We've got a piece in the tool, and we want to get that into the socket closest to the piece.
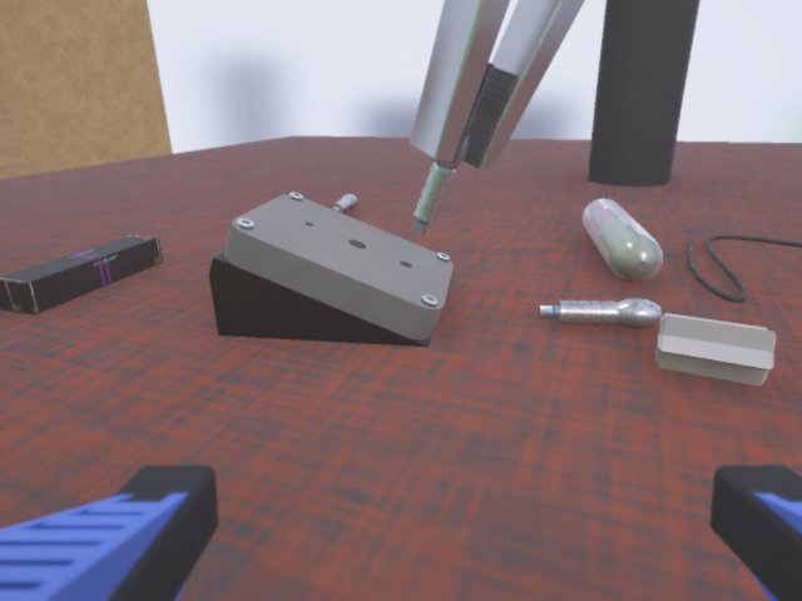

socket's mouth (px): [406, 264]
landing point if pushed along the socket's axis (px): [406, 264]
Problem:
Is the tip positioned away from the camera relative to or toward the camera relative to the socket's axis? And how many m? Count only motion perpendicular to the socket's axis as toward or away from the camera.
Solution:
0.0000 m
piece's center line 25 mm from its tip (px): [442, 174]
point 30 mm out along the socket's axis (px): [433, 195]
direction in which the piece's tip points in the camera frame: [-0.35, 0.86, 0.37]
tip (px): [418, 233]
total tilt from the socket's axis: 0°
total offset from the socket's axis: 0.0000 m
